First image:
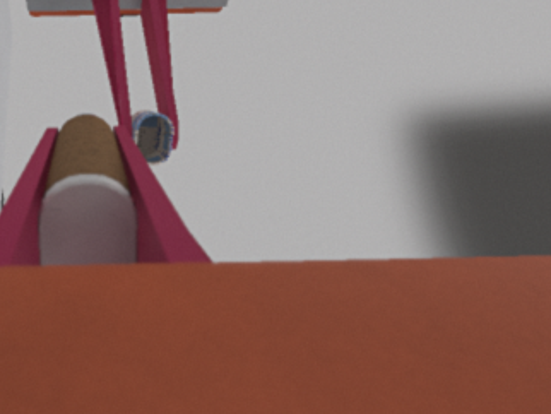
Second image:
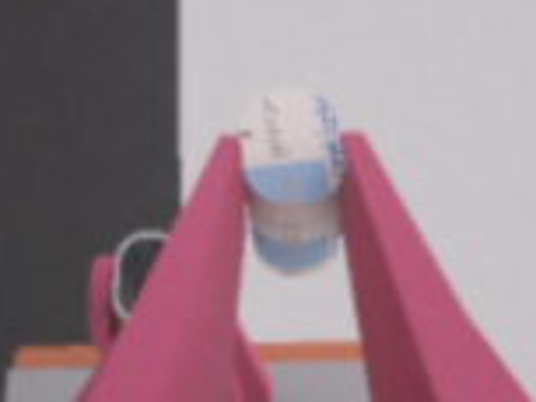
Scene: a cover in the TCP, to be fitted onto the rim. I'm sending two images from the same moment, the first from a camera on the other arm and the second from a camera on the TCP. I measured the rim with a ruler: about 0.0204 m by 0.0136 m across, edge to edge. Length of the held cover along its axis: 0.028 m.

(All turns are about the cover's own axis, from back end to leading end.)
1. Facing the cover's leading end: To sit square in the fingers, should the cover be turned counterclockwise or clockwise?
counterclockwise
